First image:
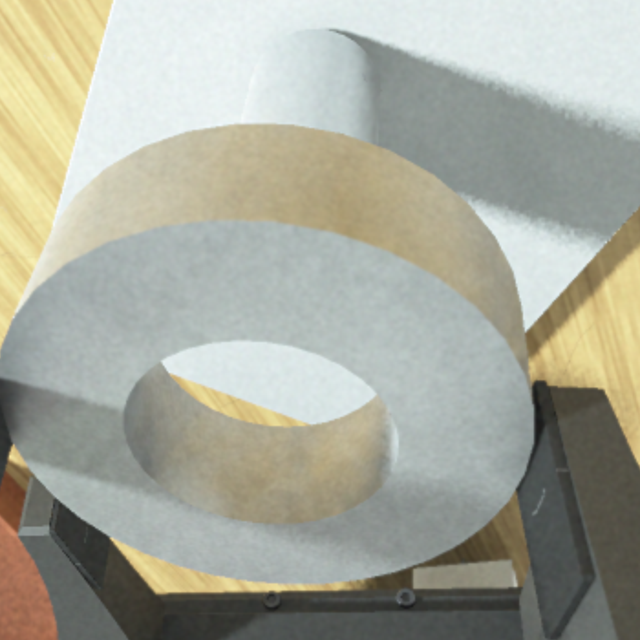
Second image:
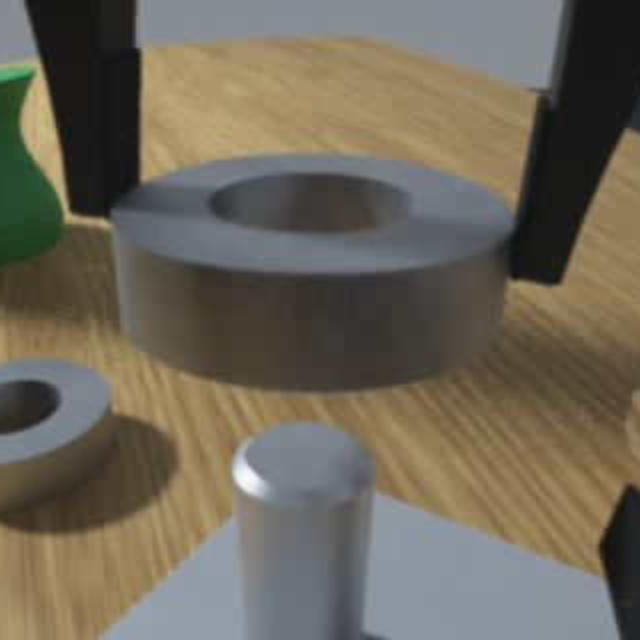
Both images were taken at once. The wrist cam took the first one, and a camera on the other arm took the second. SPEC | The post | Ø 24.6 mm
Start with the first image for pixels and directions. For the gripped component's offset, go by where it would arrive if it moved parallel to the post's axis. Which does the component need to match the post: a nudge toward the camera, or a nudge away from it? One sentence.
It needs a nudge away from the camera.
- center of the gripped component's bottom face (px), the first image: [274, 343]
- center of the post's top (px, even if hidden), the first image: [291, 257]
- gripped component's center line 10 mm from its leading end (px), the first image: [265, 400]
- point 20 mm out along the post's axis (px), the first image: [278, 347]
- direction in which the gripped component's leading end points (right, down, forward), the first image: [0.12, -0.76, 0.64]
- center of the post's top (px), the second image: [304, 454]
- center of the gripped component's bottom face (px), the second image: [311, 299]
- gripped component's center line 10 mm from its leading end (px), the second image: [312, 241]
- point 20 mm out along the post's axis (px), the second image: [305, 349]
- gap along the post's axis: 26 mm
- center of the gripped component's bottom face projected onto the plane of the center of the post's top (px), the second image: [309, 434]
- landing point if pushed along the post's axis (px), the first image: [292, 223]
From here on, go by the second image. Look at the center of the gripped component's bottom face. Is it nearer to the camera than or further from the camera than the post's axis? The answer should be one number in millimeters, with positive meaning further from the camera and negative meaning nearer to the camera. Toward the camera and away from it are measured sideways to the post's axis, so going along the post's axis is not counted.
6
